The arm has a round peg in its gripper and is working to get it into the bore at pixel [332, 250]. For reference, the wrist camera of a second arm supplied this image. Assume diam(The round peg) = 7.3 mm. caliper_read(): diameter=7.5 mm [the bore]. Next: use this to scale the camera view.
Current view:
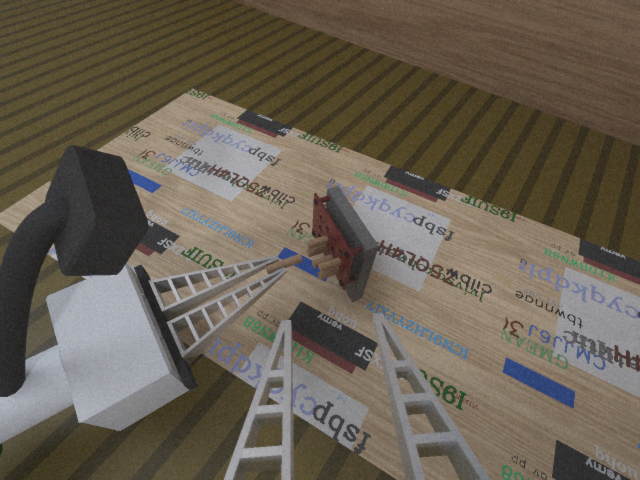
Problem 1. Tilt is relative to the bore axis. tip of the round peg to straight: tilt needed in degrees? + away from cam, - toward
+14°
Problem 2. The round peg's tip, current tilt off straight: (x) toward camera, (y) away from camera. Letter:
x
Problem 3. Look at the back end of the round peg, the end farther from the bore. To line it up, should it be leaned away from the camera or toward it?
Toward it
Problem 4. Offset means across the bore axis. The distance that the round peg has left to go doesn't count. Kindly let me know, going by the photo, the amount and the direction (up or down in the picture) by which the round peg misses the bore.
Up, 2.7 mm
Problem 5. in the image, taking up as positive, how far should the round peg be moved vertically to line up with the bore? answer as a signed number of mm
-2.7 mm
